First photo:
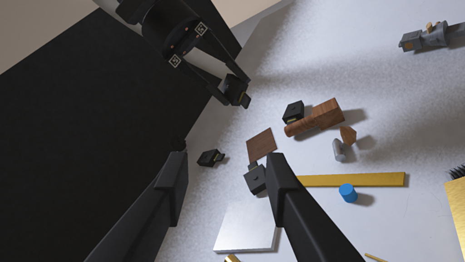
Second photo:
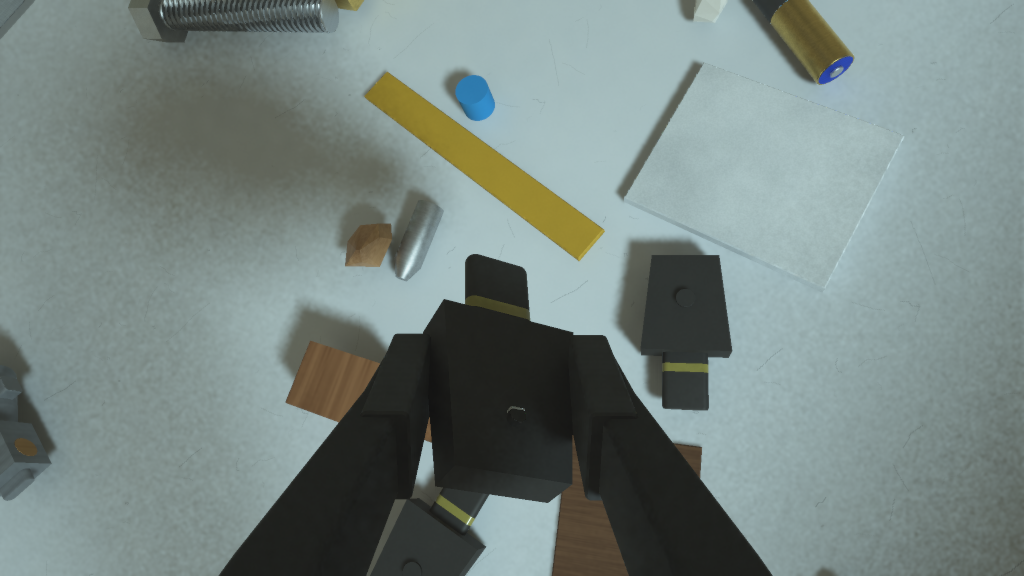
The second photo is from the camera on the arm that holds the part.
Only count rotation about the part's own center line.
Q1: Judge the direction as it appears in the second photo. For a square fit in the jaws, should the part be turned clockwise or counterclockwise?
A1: Counterclockwise
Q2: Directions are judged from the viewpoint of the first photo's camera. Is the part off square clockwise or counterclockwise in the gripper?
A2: Counterclockwise
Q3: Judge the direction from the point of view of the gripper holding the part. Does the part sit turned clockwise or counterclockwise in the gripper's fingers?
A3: Clockwise
